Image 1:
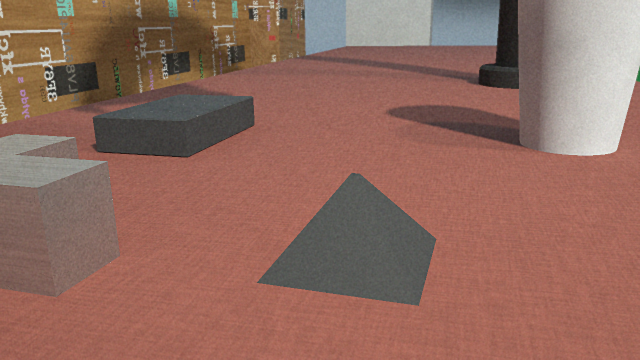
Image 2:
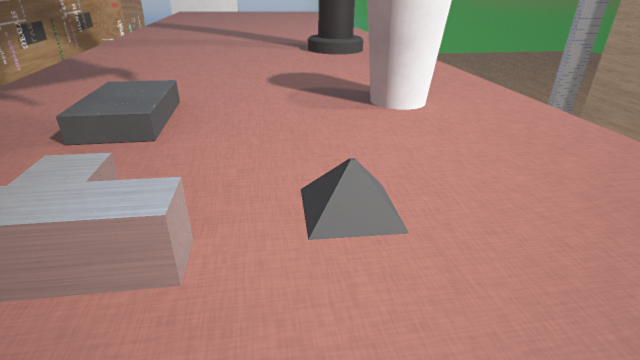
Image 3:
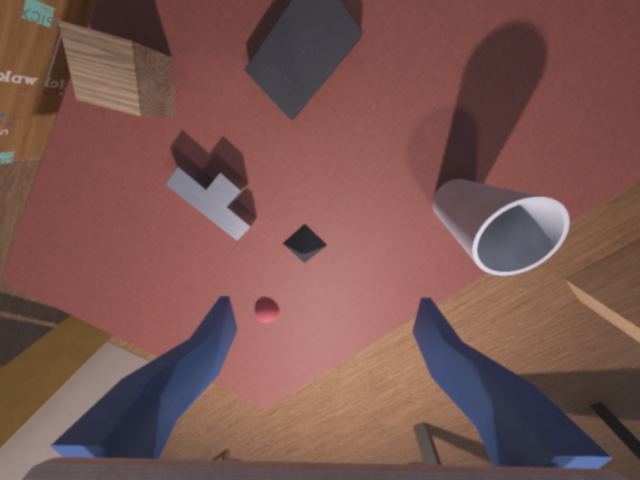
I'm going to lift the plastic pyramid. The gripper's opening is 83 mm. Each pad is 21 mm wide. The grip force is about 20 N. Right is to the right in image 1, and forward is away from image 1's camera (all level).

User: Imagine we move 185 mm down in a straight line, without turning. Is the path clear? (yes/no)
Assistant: yes
